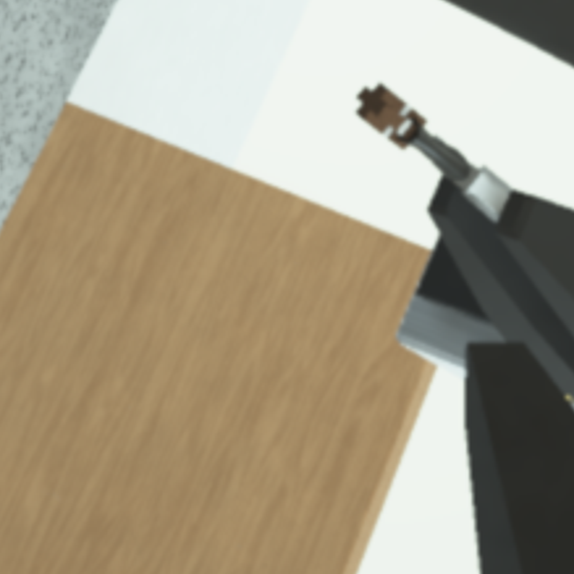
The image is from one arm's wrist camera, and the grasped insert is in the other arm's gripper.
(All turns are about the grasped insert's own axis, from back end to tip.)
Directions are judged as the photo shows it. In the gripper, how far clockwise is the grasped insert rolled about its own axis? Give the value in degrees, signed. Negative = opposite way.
19
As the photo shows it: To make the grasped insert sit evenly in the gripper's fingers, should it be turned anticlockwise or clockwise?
anticlockwise
